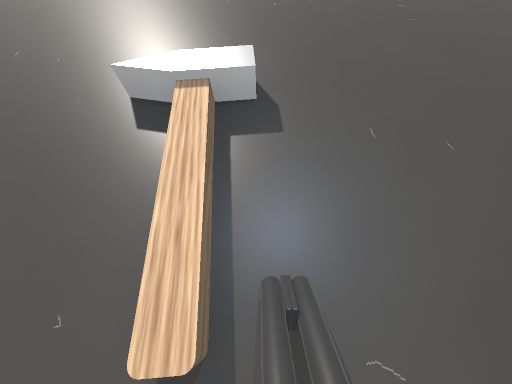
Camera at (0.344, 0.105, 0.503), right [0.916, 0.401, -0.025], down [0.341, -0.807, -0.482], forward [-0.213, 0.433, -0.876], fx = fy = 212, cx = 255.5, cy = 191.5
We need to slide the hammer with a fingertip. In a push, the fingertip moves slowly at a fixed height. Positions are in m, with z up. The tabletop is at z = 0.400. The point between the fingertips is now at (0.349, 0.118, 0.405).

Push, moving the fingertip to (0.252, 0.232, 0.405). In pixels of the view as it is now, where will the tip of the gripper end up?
(214, 77)

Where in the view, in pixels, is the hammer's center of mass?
(200, 84)

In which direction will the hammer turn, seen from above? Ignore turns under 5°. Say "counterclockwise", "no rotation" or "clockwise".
counterclockwise
